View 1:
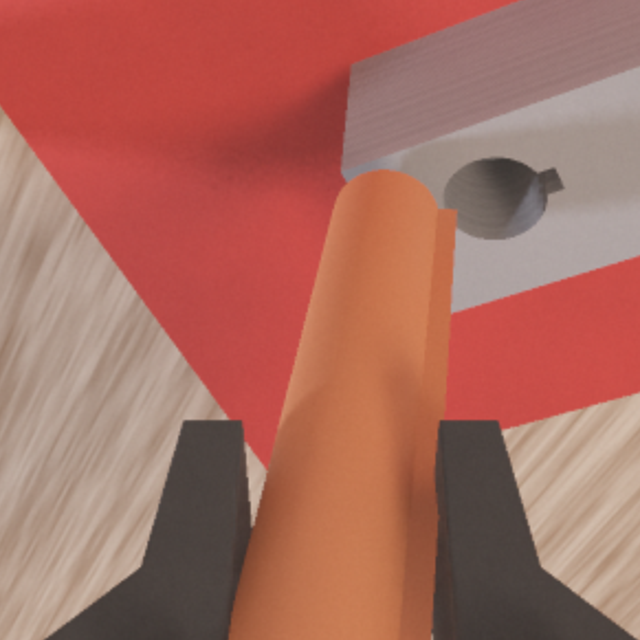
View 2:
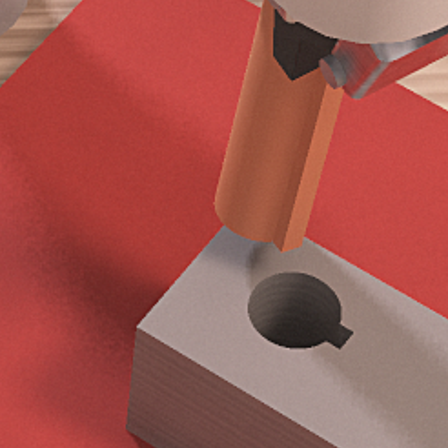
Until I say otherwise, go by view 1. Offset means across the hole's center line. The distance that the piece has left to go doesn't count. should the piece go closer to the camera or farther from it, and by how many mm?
farther from the camera, 2.8 mm

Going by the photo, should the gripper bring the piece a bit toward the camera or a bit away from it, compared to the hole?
A bit away from the camera, 2.8 mm.

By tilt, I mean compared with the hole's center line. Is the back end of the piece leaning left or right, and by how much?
Left, 3.1°

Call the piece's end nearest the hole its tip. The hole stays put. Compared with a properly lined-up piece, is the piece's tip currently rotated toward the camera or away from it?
The tip is rotated 8.5° away from the camera.

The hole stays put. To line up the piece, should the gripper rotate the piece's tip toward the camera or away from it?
Rotate the tip 8.5° toward the camera.

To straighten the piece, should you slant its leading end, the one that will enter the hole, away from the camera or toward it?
toward

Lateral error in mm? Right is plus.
-14.8 mm

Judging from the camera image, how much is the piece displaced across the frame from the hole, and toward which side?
14.8 mm toward the left

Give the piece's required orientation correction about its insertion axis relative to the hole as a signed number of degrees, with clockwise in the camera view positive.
-25.8°

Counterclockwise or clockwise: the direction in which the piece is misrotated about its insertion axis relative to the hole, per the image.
clockwise

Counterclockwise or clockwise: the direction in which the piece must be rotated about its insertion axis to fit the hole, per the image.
counterclockwise
